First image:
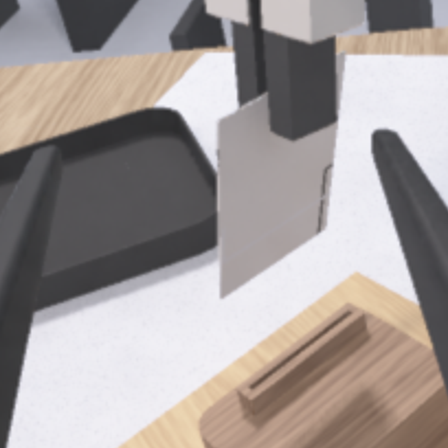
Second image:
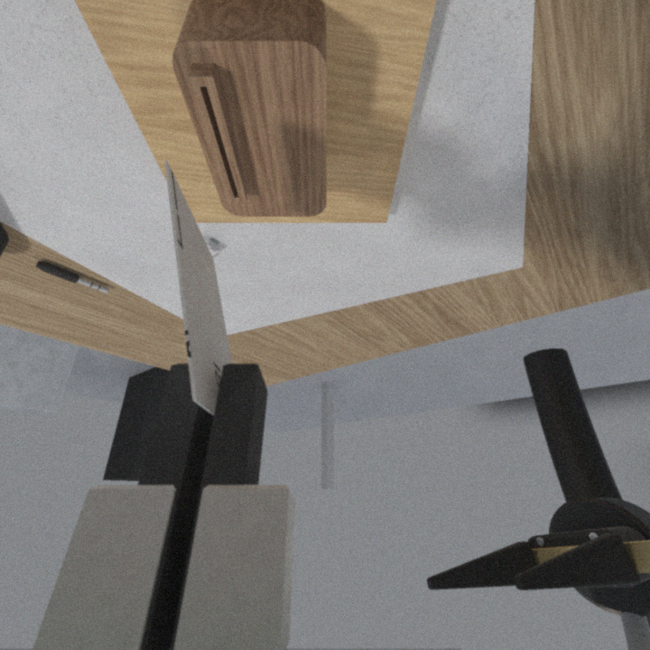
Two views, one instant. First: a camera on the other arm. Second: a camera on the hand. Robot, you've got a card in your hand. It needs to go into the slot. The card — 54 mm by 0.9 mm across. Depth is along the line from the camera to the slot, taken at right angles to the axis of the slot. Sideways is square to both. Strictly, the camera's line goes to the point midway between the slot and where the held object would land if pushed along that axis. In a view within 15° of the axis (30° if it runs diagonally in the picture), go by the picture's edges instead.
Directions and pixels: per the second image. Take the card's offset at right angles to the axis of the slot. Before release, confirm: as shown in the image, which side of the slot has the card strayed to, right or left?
Left
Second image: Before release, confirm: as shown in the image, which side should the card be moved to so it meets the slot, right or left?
Right
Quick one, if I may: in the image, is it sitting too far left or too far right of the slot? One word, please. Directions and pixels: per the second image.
left
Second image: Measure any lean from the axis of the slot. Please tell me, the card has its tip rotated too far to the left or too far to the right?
Too far to the left.
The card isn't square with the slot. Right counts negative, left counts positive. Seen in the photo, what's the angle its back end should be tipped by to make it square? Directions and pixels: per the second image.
14°
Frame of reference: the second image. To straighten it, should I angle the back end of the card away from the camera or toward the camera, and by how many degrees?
Away from the camera, 8 degrees
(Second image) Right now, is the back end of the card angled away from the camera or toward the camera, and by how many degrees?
Toward the camera, 8 degrees
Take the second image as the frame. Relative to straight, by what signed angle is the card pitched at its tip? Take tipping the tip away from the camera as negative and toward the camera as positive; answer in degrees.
-8°
